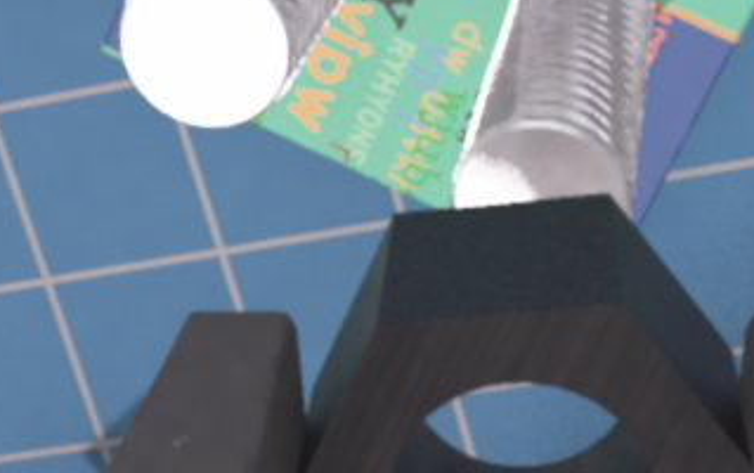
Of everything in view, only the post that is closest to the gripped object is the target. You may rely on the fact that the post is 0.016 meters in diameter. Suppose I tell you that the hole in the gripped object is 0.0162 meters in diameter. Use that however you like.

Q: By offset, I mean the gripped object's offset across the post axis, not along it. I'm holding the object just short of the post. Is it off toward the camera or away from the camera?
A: It's off toward the camera.

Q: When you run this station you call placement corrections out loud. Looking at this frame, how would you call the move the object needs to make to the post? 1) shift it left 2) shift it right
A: 1

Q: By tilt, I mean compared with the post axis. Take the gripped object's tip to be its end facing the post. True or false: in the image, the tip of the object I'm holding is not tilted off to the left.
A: False

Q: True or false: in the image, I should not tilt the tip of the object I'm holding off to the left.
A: True

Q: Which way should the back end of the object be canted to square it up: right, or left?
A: It should be canted left.

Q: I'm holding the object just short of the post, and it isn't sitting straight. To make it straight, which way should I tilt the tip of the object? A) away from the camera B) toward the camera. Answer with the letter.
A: B

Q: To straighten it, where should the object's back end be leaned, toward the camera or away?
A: It should be leaned away from the camera.

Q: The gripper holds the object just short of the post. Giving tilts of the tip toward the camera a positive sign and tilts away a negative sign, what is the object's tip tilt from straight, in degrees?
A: -2°
